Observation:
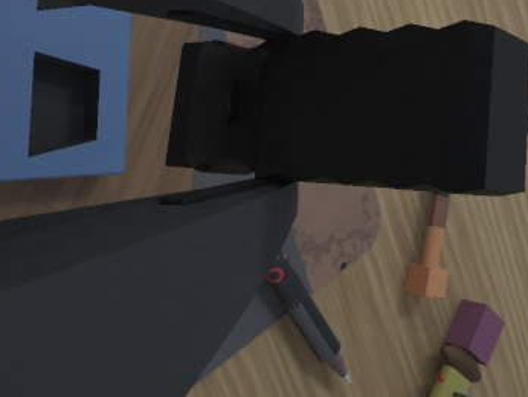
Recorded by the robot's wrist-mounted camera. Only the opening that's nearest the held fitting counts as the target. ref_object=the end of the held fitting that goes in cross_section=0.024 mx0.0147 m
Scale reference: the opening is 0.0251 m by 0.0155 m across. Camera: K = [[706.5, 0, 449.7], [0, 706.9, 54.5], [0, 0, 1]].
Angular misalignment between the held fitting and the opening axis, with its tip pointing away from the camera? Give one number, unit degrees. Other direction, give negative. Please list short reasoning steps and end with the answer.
If it were straight, the held fitting would be seen about 30° from end-on
It's seen about 40° from end-on
Its tail end leans 40 - 30 = 10° further from the camera, so its tip points nearer to the camera
Answer: -10

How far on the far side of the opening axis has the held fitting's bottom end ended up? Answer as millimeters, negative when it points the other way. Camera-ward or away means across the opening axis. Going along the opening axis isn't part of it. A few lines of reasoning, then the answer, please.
Tip at x=202, y=108, opening at x=66, y=104
Gap along the axis ≈ 52.8 mm
Pushed straight in, it lands at x=90, y=106
Its miss has a component of 24.4 px further from the camera
Scale that way ≈ 4.23 px/mm
Offset = 24.4 / 4.23 = 5.8 mm
Answer: +5.8

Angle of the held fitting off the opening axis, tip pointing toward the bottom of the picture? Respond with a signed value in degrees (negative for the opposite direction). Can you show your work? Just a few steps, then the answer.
Tip at x=202, y=108
50 mm back along its center line: x=407, y=110
If it were straight, that would be at x=372, y=111
The difference has a component of 1.2 px toward the top of the picture
At about 6.21 px/mm, that's 1.2 / 6.21 = 0.2 mm
Its tail end leans asin(0.2 / 50) = 0° that way
Answer: 0

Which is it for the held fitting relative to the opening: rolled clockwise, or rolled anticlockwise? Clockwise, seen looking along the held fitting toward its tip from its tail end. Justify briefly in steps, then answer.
Across its tip, its midline runs from x=194, y=163 to x=209, y=54
Matched to the opening, that would run from x=200, y=163 to x=204, y=53
So it's rolled about 7° clockwise
Answer: clockwise

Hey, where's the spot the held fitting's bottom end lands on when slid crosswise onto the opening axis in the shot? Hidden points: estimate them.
x=175, y=105
